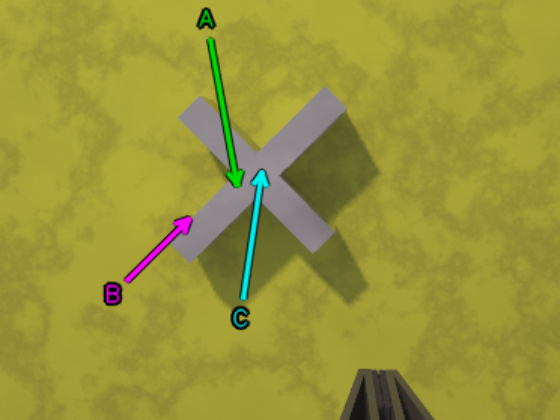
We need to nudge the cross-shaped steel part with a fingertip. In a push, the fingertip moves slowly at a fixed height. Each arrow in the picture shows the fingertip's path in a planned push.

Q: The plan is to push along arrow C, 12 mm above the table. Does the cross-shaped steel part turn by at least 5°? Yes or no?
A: No
